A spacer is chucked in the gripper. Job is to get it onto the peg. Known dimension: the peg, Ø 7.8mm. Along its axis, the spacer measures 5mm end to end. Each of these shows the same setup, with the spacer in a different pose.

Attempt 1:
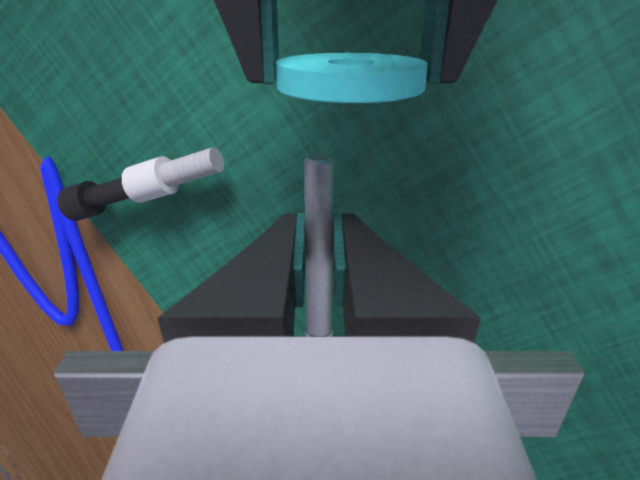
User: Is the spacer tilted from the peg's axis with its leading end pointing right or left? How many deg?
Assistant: 0°
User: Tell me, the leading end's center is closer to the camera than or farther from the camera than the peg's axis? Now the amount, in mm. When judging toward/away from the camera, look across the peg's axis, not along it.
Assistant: closer, 8.4 mm
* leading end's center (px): [350, 87]

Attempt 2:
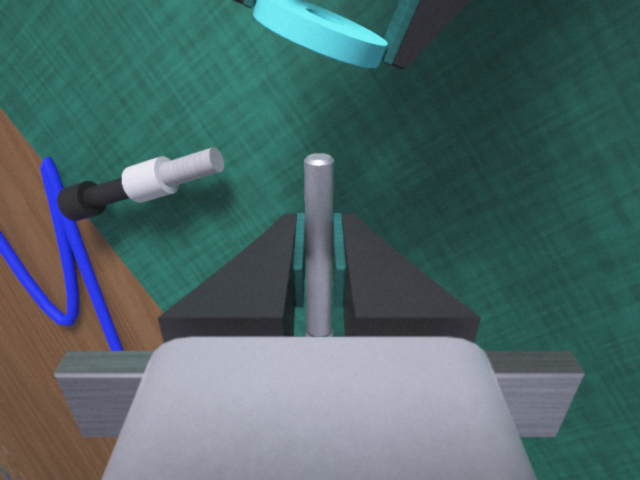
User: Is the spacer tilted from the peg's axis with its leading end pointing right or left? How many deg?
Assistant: left, 21°
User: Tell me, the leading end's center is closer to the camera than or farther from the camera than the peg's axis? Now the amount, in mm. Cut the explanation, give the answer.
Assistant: farther, 7.2 mm
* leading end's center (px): [317, 39]
